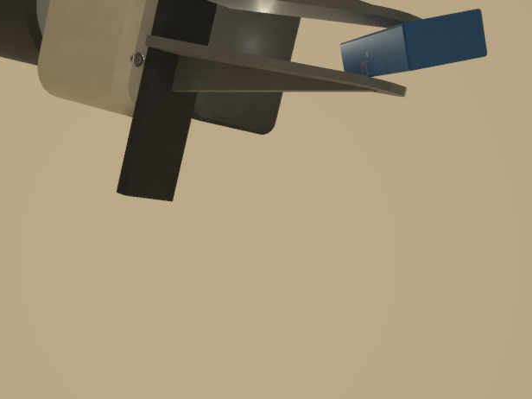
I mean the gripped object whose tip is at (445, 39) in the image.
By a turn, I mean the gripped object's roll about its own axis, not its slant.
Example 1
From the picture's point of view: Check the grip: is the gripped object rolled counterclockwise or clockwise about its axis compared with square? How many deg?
Counterclockwise, 23.8 degrees

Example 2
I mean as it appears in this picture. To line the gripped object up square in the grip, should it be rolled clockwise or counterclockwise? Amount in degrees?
Clockwise, 23.8 degrees
